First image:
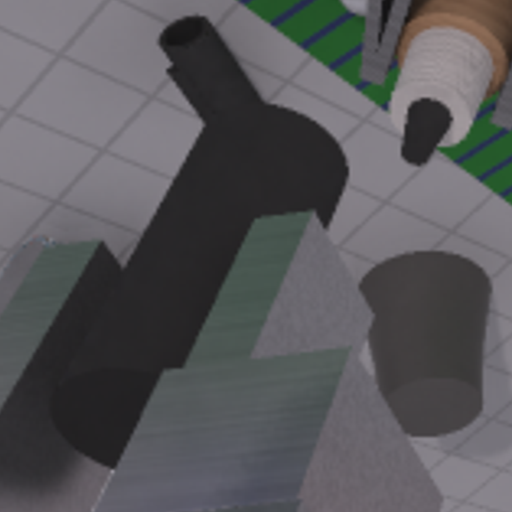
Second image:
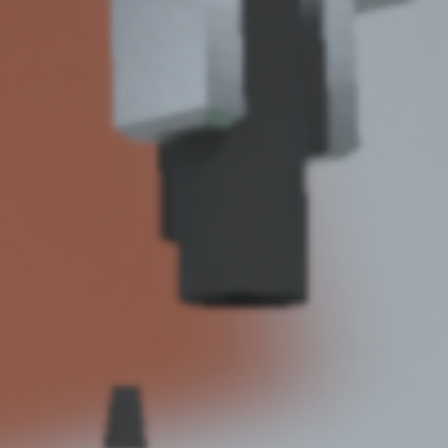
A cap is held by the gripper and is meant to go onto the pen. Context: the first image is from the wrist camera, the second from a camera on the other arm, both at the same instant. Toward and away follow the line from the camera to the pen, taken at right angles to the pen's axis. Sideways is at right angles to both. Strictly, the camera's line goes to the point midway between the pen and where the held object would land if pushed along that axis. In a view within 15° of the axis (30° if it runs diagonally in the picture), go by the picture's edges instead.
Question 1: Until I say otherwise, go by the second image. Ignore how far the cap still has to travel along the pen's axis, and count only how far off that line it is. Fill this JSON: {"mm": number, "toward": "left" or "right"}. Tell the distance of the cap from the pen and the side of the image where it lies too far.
{"mm": 13.3, "toward": "right"}
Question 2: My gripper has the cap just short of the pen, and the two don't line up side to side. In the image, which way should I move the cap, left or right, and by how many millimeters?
Left, 13.3 mm
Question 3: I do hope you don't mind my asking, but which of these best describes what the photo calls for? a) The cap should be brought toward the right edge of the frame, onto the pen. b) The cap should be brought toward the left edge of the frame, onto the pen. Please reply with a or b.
b
